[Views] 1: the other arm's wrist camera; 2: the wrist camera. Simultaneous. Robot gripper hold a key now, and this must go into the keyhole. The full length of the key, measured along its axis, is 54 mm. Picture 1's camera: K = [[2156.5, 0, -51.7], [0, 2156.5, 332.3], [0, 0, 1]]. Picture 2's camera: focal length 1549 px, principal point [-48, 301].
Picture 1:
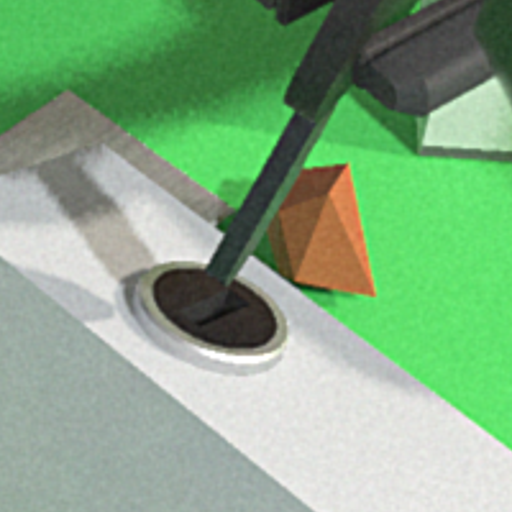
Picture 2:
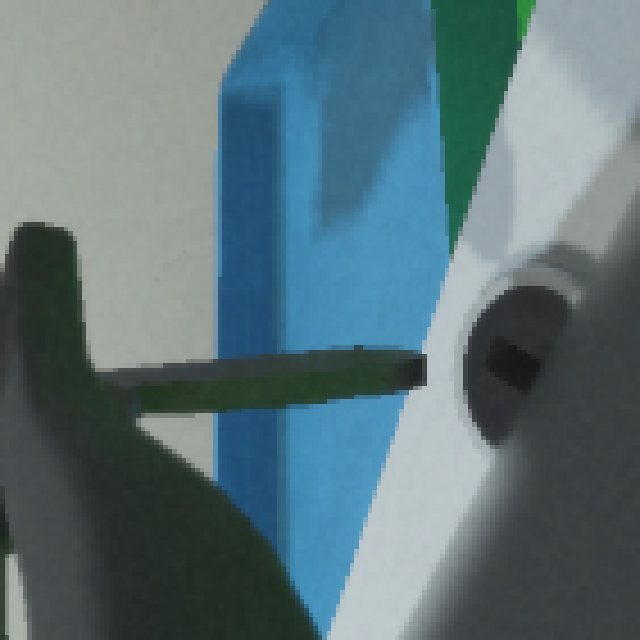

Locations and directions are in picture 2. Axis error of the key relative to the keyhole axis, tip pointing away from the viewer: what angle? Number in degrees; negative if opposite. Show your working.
If it were straight, the key would be seen about 48° from end-on
It's seen about 56° from end-on
Its back end leans 56 - 48 = 8° away from the viewer, so its tip points toward the viewer
Answer: -8
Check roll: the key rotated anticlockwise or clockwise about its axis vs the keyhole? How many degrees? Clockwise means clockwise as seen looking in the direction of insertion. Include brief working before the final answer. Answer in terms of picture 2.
Across its tip, its midline runs from [417, 382] to [417, 351]
Matched to the keyhole, that would run from [415, 380] to [420, 352]
So it's rolled about 15° anticlockwise
Answer: Anticlockwise, 15°
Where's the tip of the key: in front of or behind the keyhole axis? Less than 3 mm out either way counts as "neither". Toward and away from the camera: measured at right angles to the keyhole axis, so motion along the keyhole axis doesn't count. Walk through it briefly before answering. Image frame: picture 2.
Picture 2: tip at [417, 366], keyhole at [528, 374]
Picture 1: tip at [221, 274], keyhole at [214, 307]
Let g be the gap along the axis, d the offset away from picture 2's camera, and s the offset downward in picture 2
s ≈ -0.5 mm
In picture 2 it looks 8.6 mm out along the axis: 0.7 g + 0.72 d = 8.6
In picture 1 it looks 3.6 mm out along the axis: 0.85 g - 0.53 d - 0.02 s = 3.6
Solving: g = 7.3 mm, d = 4.9 mm
Answer: Behind
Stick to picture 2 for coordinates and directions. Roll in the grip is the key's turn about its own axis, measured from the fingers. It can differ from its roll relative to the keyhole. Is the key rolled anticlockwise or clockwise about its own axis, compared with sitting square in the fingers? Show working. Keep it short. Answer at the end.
Across its tip, its midline runs from [417, 382] to [417, 351]
Square in the fingers, that would run from [413, 379] to [421, 353]
So it's rolled about 25° anticlockwise
Answer: Anticlockwise
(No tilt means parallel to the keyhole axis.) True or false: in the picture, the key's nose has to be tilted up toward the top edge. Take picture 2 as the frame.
False
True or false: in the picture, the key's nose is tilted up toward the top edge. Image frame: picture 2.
True
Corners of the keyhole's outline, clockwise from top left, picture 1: [178, 310], [229, 288], [250, 305], [199, 327]
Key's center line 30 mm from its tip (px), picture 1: [339, 70]
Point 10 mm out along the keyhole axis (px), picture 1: [245, 236]
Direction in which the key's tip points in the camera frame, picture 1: [-0.30, 0.65, 0.70]
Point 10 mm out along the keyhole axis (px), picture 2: [434, 373]
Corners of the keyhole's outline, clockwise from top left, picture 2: [495, 333], [576, 382], [562, 418], [483, 367]
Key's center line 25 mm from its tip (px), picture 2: [142, 394]
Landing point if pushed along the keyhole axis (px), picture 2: [484, 367]
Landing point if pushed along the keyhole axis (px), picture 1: [199, 327]
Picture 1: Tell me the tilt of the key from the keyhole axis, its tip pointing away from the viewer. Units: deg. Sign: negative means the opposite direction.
9
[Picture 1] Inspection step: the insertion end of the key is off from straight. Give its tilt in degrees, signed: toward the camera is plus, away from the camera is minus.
-9°
